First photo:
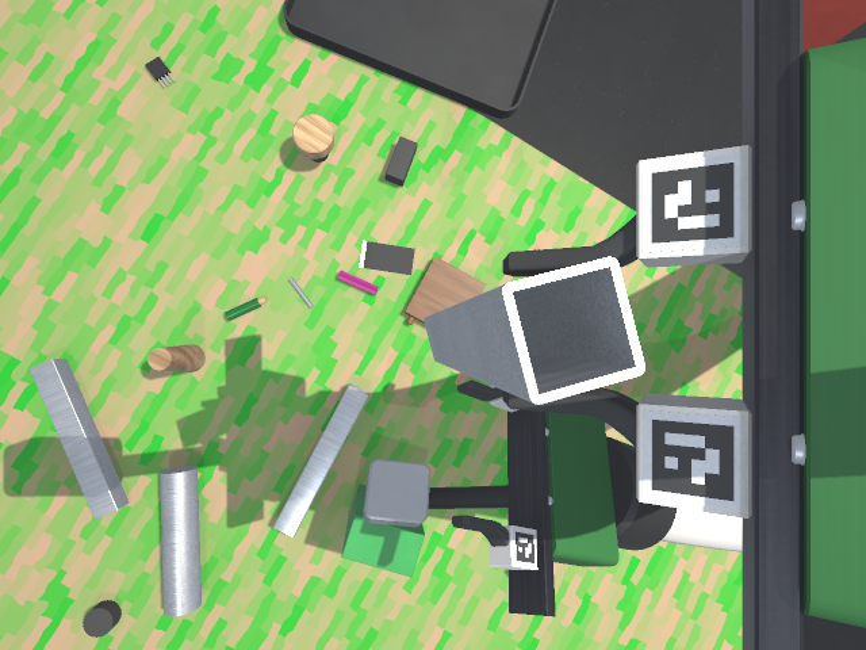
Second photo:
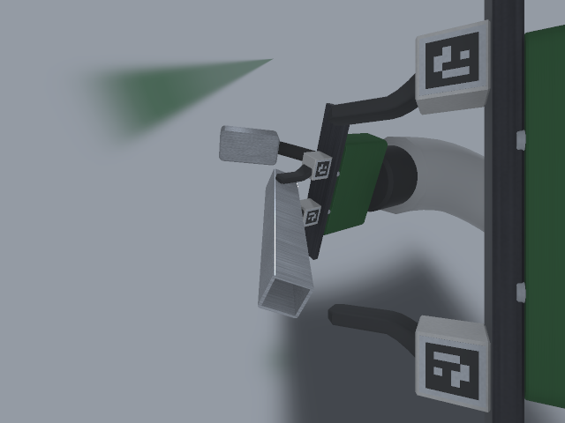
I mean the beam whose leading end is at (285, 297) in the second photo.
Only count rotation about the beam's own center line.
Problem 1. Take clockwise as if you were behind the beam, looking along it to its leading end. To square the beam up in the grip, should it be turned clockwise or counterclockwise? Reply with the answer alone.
Clockwise
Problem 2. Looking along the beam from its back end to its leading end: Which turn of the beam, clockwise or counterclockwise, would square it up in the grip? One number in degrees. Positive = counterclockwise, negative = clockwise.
-15
